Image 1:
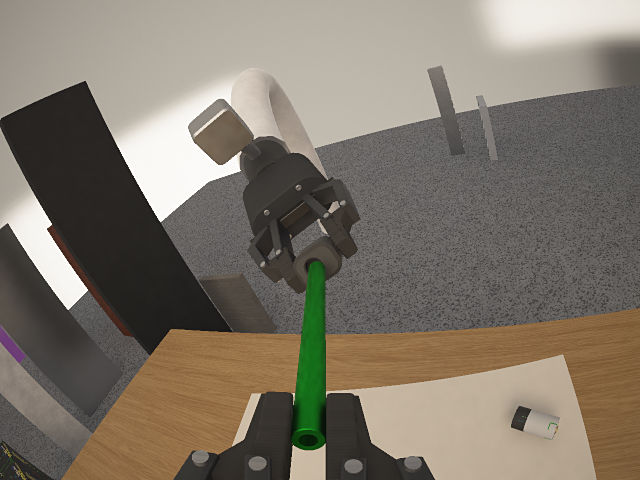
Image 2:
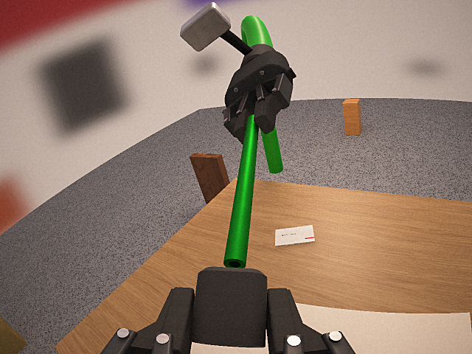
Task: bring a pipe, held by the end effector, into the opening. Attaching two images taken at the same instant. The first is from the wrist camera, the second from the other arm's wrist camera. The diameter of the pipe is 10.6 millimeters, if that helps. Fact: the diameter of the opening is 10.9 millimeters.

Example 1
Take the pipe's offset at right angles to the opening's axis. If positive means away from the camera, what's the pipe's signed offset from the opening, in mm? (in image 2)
+1.6 mm

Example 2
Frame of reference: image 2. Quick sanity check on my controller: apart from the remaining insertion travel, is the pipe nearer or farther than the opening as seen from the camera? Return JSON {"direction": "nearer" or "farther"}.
{"direction": "farther"}

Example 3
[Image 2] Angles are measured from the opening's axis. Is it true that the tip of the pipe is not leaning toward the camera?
No

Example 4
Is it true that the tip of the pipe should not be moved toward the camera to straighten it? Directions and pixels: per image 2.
Yes

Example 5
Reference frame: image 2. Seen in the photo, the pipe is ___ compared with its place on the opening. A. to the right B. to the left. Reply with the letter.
B

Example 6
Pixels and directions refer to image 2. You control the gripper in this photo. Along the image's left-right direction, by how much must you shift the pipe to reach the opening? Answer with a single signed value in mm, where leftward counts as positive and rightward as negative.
-2.0 mm

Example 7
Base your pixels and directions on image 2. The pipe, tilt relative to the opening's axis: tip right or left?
Left

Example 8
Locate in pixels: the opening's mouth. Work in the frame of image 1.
[313, 267]

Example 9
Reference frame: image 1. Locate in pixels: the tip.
[316, 269]

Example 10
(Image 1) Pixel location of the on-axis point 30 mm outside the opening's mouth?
[308, 278]

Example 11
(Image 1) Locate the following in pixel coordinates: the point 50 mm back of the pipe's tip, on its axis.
[315, 306]

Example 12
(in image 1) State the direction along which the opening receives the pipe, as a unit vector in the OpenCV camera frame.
[0.08, -0.14, 0.99]

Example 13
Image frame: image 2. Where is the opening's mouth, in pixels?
[238, 274]

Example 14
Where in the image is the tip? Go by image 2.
[234, 264]

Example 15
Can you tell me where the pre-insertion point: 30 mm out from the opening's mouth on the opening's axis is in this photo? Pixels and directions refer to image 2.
[242, 217]

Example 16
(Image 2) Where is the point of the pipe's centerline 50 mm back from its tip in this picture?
[244, 190]

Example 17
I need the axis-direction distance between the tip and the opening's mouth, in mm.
5.3 mm

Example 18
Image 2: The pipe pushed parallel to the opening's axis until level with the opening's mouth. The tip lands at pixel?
[233, 275]

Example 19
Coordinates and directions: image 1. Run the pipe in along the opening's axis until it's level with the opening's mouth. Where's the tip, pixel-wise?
[317, 267]
